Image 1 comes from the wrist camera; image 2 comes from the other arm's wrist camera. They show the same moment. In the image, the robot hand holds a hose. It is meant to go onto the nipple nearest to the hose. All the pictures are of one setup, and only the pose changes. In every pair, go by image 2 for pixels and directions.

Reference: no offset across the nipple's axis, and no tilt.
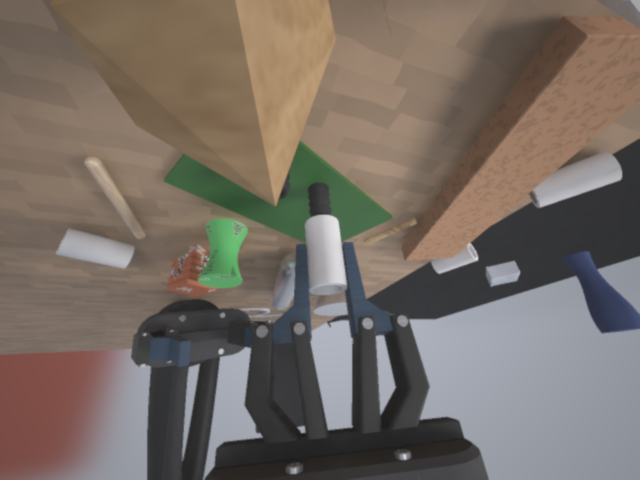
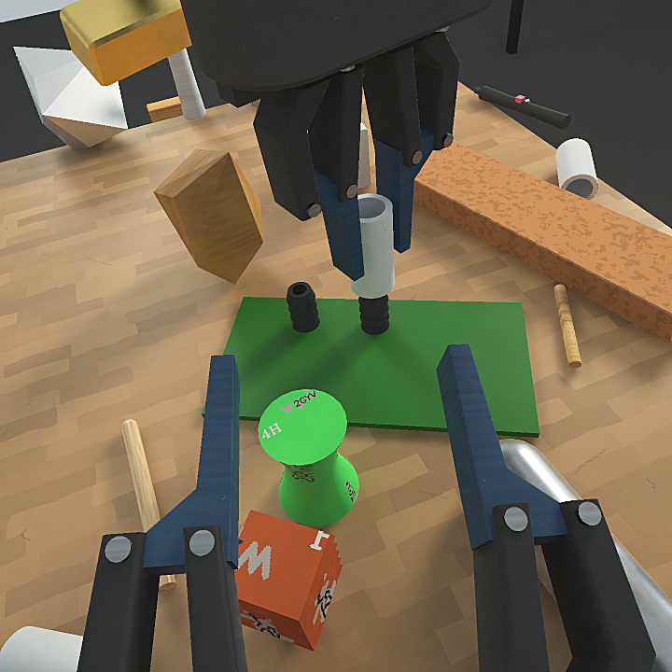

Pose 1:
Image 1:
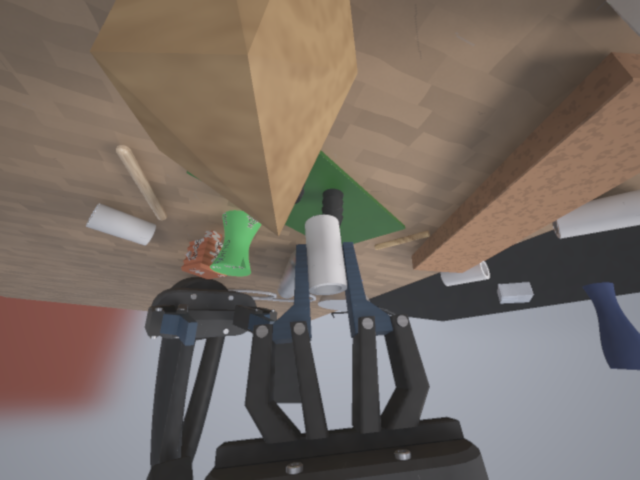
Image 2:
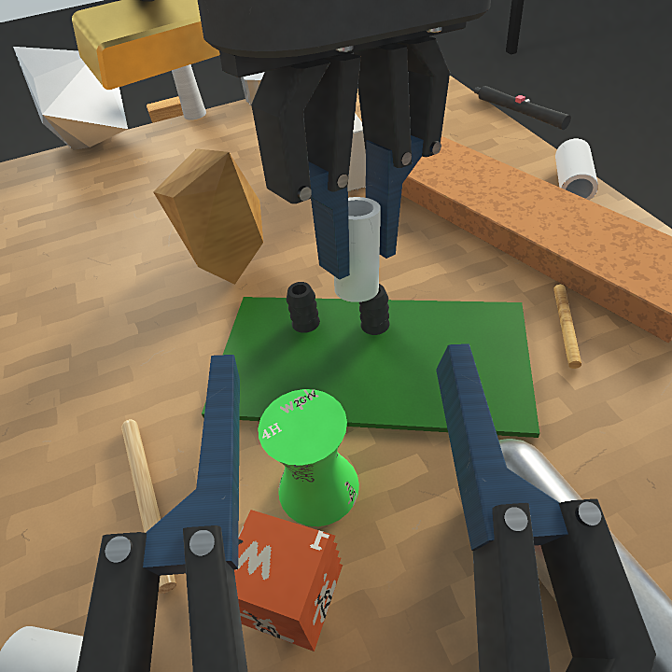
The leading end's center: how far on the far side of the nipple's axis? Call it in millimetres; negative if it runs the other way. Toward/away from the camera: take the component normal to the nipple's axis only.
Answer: -0.7
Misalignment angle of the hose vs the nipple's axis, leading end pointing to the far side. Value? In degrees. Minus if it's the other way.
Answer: -7
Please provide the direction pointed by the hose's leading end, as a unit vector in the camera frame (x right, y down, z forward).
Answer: [0.03, 0.77, 0.64]

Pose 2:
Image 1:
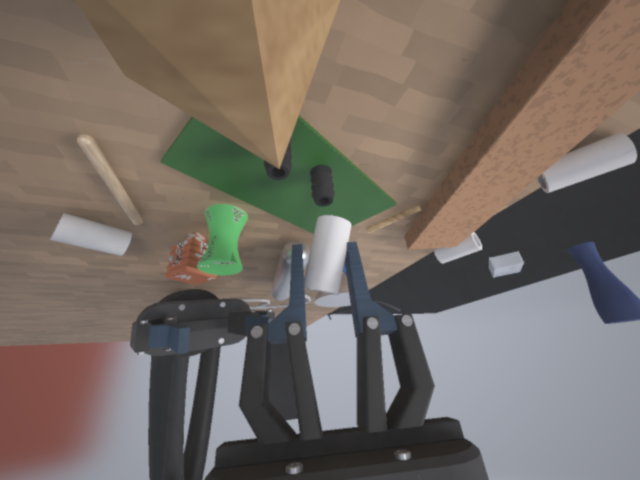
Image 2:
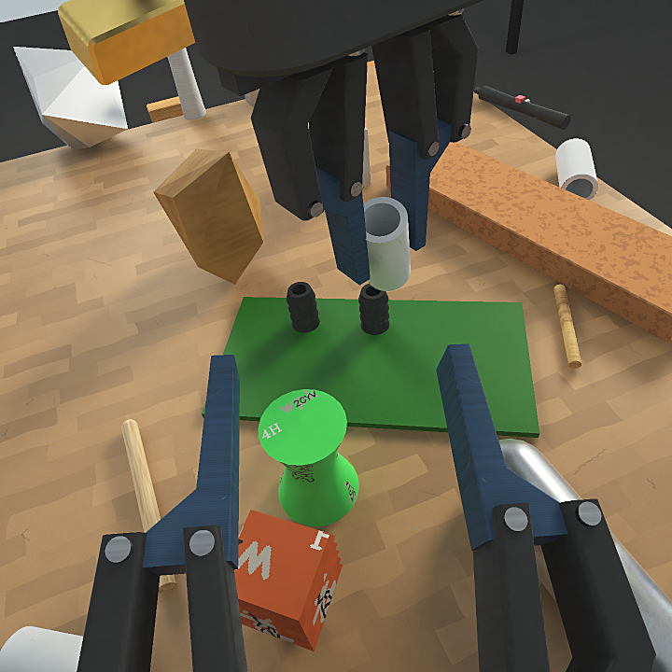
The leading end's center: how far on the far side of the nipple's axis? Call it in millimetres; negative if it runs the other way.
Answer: -0.2
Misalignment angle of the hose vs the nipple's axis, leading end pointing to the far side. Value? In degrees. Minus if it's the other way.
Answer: 21
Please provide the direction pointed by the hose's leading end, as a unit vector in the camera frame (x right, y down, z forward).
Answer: [0.15, 0.36, 0.92]

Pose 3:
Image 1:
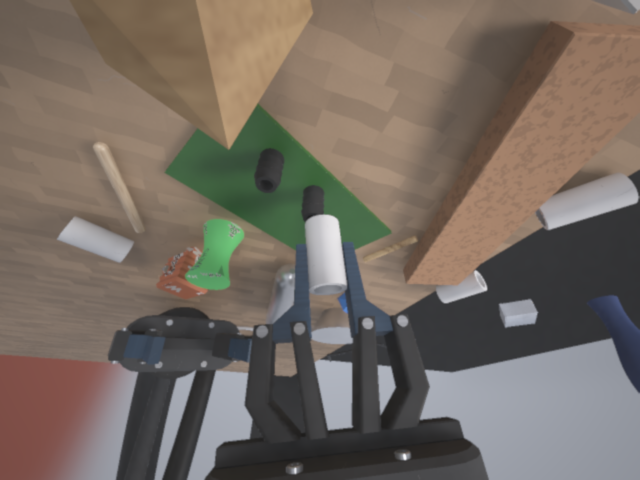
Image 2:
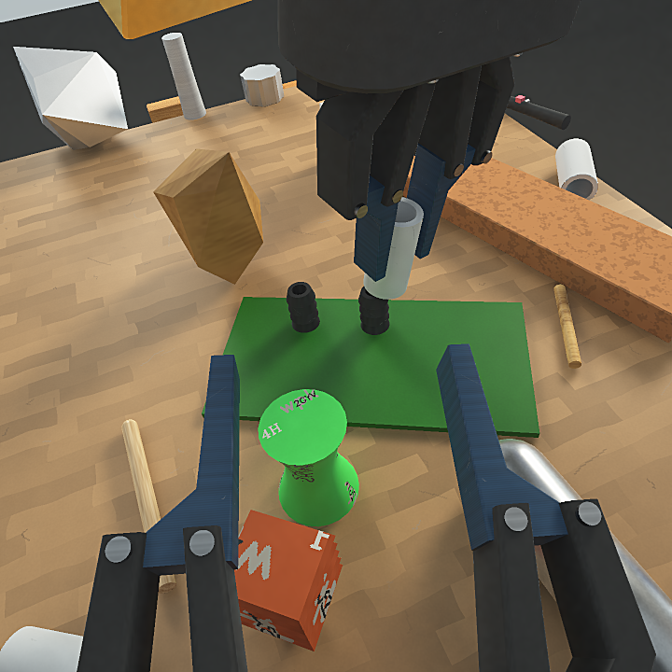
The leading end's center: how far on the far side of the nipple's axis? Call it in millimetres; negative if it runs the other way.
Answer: 1.9
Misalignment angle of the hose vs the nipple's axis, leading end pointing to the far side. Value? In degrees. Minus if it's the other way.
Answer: 2
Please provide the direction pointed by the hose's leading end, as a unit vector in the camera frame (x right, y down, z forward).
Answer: [-0.07, 0.65, 0.76]

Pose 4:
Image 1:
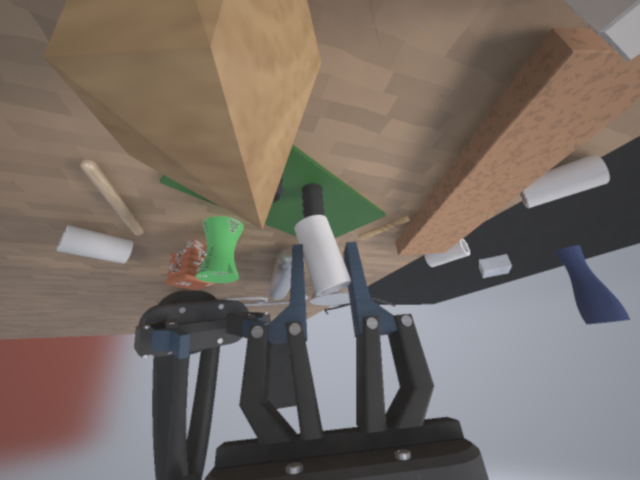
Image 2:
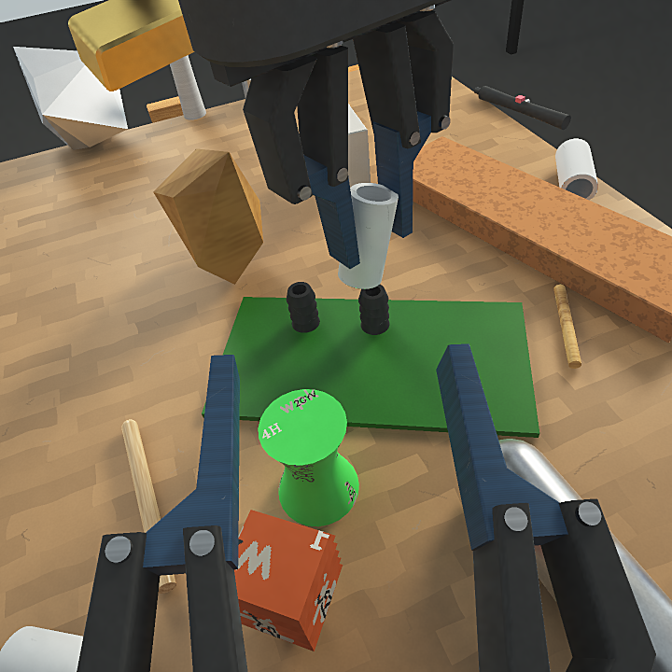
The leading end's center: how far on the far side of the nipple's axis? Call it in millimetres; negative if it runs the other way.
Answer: 2.5
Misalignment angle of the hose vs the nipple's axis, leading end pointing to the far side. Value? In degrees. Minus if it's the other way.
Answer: -8
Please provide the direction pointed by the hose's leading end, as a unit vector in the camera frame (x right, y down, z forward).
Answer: [-0.12, 0.77, 0.63]

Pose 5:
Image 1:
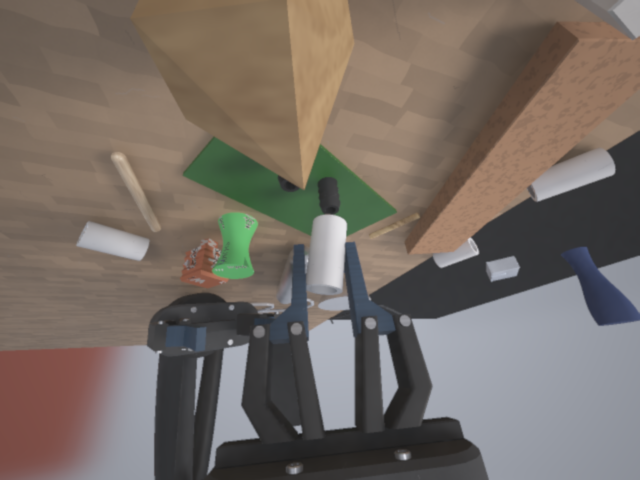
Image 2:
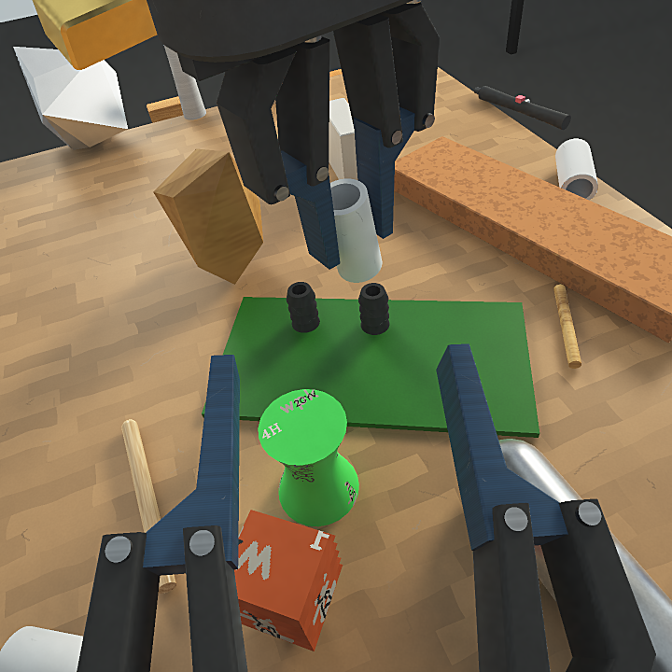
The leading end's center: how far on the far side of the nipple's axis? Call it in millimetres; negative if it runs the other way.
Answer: 2.6
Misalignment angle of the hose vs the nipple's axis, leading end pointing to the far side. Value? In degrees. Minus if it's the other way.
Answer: 9
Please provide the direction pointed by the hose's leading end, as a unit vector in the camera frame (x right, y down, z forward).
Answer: [0.21, 0.55, 0.81]
